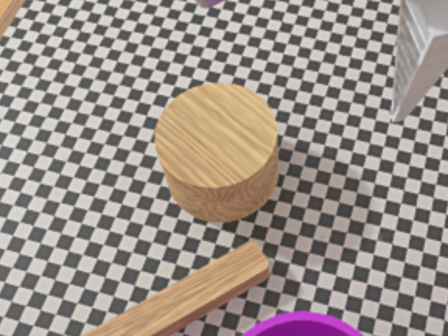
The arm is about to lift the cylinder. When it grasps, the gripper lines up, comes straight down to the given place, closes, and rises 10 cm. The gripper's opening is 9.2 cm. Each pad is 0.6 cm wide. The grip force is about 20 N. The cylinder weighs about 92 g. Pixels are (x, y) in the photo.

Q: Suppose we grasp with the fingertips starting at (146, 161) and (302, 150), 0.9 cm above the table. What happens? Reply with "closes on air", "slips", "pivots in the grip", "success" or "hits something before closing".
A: success
